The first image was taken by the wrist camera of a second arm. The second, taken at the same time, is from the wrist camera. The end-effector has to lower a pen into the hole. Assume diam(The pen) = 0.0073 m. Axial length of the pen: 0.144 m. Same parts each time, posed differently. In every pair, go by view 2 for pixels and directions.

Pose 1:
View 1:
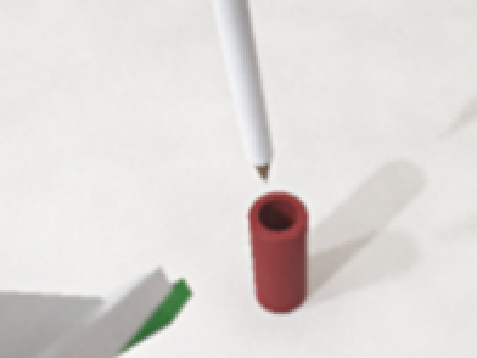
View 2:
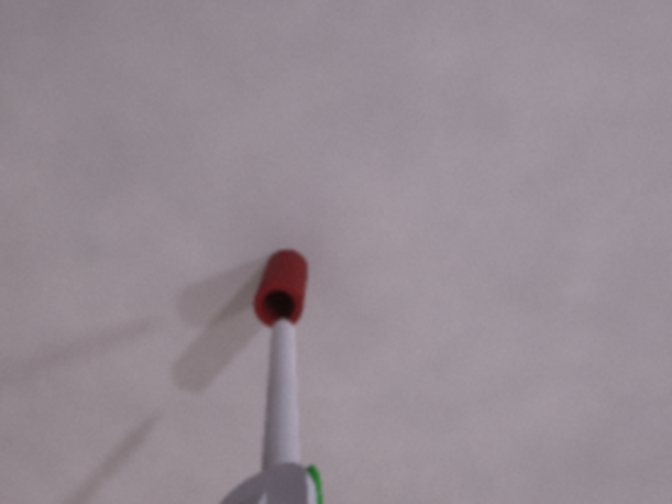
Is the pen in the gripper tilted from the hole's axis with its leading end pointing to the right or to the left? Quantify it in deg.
3 degrees left

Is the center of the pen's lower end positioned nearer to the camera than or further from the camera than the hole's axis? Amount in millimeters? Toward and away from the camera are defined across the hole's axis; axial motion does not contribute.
2 mm nearer
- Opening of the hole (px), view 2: (278, 305)

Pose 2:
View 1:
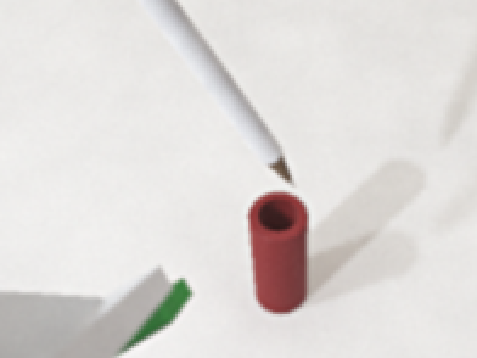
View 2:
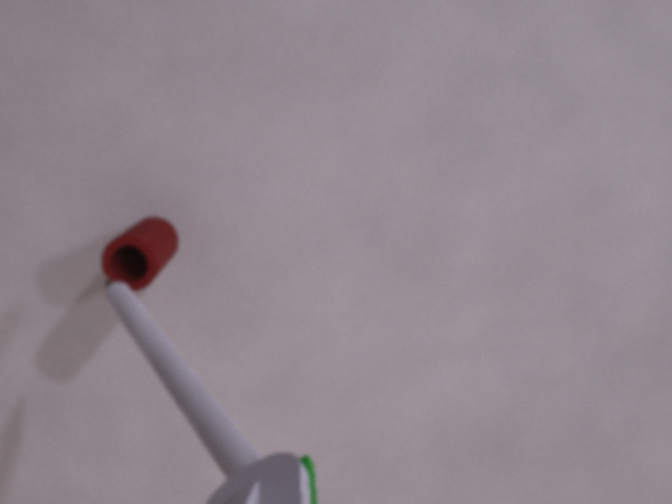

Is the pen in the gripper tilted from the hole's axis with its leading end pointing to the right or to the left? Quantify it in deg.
25 degrees left

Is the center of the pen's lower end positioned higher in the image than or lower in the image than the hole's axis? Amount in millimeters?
2 mm lower
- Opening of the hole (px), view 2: (129, 264)
